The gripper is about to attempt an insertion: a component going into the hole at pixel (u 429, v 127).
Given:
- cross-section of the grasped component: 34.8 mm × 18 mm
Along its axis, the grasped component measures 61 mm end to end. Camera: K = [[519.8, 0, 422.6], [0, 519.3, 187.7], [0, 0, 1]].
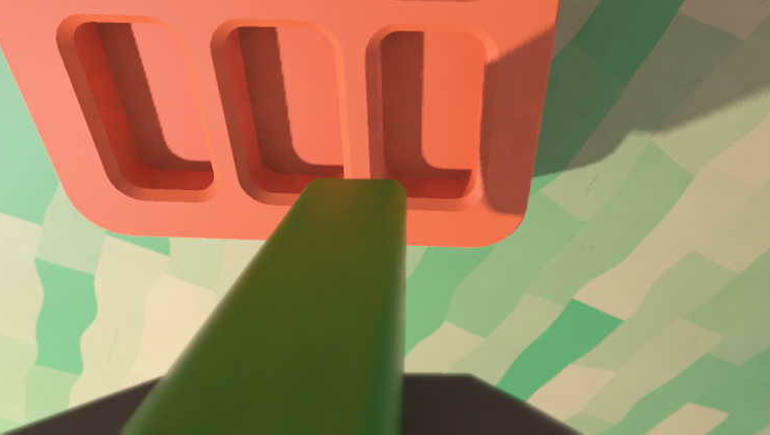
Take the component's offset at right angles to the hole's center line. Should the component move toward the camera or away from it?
toward
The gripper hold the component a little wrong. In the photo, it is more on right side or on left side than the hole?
Left side
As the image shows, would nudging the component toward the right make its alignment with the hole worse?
No
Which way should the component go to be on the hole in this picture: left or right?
right
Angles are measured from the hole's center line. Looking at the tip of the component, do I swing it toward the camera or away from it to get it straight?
Toward
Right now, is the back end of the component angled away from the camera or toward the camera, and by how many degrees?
Toward the camera, 19 degrees
